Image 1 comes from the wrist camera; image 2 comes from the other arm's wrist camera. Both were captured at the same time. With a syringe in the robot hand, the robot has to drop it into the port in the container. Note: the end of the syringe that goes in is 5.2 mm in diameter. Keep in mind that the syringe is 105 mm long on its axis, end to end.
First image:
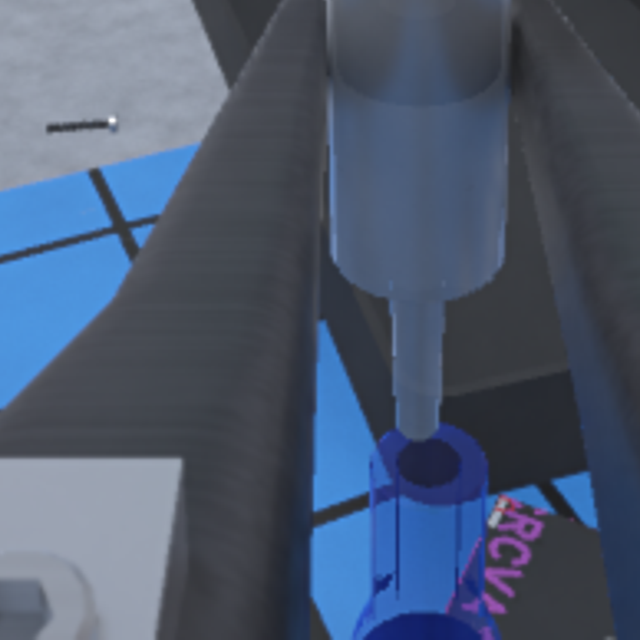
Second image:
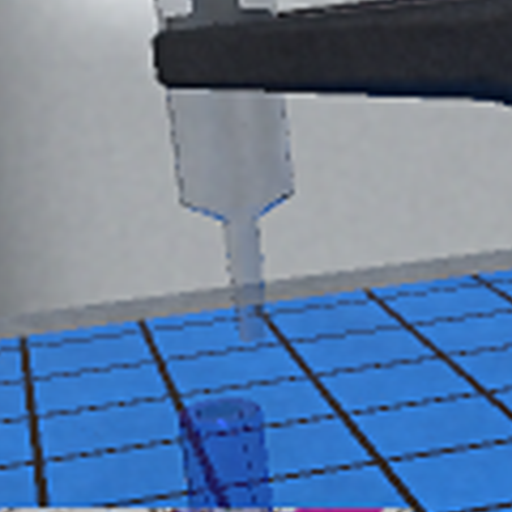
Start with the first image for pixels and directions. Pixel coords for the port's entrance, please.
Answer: x=428, y=462
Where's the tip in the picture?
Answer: x=417, y=424
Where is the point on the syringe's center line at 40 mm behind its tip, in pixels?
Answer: x=418, y=57
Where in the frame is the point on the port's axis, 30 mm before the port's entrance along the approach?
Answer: x=431, y=218
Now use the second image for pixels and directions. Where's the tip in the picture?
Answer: x=253, y=337
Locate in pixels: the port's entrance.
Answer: x=219, y=410
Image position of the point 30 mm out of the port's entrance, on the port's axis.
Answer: x=194, y=211
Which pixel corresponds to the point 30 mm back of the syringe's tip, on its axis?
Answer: x=229, y=128
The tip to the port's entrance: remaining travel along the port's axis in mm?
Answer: 11.4 mm
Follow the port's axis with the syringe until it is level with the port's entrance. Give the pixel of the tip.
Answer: x=261, y=412
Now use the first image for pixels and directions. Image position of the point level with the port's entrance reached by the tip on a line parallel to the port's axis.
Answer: x=416, y=515
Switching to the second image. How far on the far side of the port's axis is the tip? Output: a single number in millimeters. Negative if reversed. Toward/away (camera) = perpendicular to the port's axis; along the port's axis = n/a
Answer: -3.6
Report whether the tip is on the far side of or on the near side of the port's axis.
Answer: near side
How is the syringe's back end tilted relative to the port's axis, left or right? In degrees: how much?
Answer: 0°
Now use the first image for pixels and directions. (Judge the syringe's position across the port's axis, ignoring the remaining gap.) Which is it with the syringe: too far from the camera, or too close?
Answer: Too close to the camera, 7.1 mm.
